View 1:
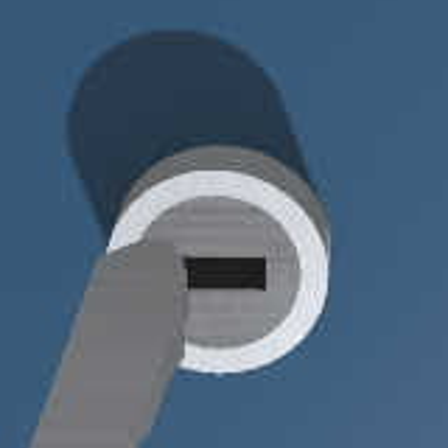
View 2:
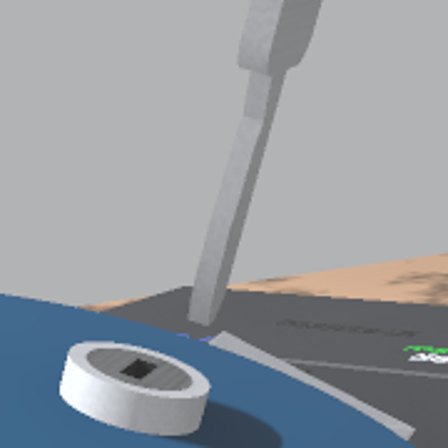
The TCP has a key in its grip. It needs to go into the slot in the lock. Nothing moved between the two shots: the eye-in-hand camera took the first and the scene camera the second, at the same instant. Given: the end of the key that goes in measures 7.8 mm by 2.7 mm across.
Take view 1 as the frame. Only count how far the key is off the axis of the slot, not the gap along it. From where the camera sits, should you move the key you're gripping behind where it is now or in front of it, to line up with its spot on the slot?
Behind
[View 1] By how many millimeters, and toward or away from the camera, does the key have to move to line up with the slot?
4 mm away from the camera.
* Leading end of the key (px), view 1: (154, 256)
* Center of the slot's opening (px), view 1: (216, 273)
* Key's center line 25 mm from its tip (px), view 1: (104, 427)
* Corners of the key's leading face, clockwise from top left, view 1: (139, 240), (169, 240), (170, 272), (140, 271)
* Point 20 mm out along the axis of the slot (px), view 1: (189, 399)
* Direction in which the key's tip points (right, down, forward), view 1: [0.02, -0.28, 0.96]
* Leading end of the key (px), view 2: (200, 321)
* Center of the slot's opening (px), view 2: (139, 369)
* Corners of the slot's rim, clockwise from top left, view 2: (118, 372), (138, 358), (159, 365), (140, 380)
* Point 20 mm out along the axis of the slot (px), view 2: (179, 219)
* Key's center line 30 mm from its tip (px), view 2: (262, 91)
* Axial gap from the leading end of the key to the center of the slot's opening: 7 mm
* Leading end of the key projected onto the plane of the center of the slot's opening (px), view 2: (185, 374)
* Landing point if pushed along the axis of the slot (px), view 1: (166, 216)
